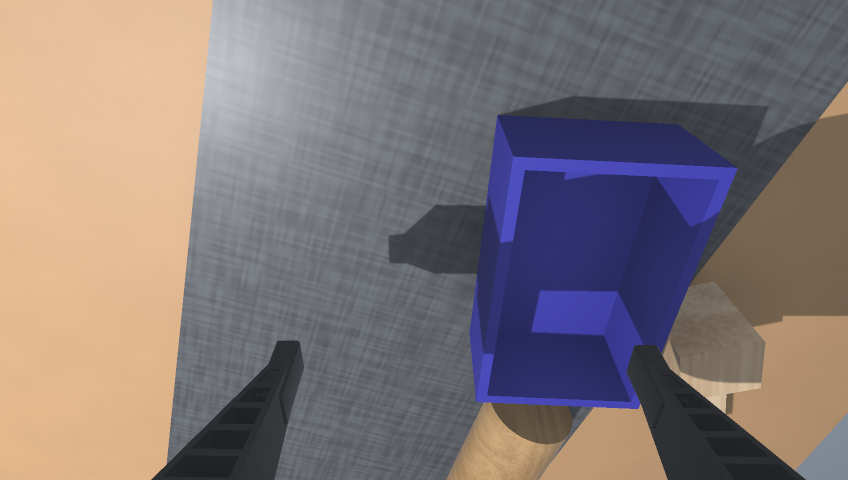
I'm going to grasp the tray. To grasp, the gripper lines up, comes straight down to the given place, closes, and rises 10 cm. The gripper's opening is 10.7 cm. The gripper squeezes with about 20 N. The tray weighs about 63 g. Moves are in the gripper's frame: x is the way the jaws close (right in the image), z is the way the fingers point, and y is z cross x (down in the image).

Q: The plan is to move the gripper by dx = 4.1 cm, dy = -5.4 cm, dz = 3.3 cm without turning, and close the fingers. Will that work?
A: Yes

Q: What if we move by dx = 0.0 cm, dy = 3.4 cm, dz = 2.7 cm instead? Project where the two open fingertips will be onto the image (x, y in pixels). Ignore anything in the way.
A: [328, 367] and [587, 371]

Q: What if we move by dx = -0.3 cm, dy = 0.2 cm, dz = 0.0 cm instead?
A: [294, 359] and [619, 363]
